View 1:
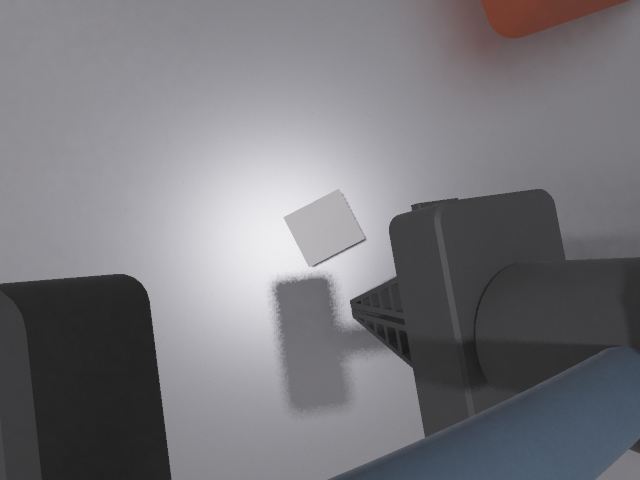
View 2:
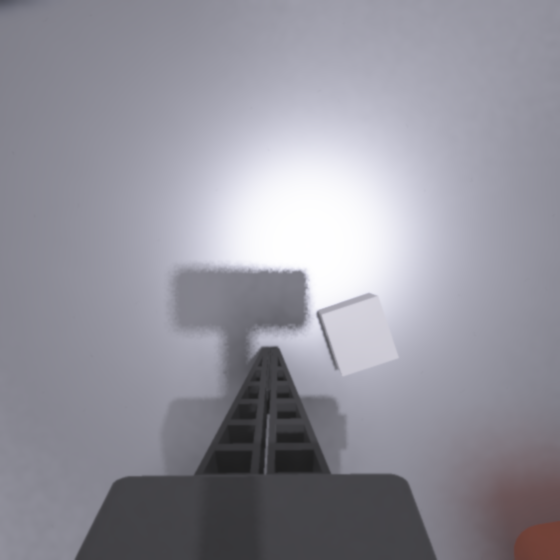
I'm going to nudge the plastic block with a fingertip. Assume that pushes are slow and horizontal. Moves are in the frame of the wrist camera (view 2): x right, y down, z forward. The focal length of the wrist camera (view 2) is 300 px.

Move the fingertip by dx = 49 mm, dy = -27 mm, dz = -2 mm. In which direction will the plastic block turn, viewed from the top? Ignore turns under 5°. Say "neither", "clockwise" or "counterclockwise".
clockwise
